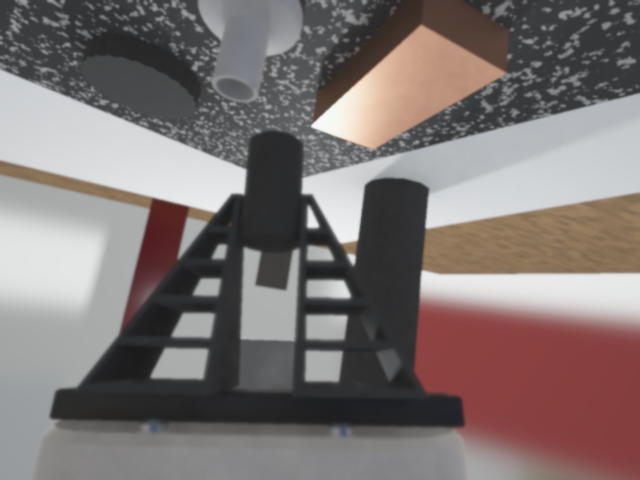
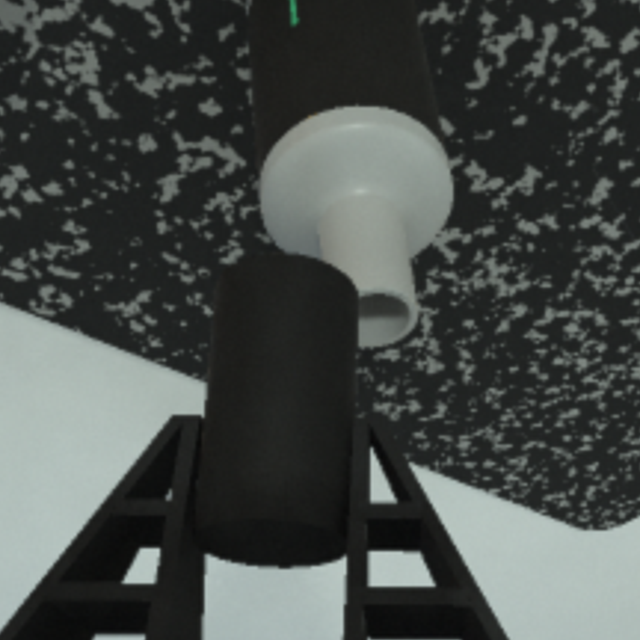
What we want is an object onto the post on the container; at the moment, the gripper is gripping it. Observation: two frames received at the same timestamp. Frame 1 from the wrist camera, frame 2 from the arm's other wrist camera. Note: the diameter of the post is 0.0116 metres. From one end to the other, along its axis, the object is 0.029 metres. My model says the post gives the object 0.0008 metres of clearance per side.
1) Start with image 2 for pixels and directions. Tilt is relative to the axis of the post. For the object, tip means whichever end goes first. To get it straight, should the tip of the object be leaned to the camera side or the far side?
Lean it 9° to the far side.

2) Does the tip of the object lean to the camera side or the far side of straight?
It leans to the camera side, by 9°.

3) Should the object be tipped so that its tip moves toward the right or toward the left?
Its tip should move toward the left.

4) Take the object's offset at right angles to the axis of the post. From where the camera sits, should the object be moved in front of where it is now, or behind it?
behind

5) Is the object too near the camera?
Yes

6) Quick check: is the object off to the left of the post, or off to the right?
It's off to the left.

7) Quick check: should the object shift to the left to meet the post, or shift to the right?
It should shift to the right.

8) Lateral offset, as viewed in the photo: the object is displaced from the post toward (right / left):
Left
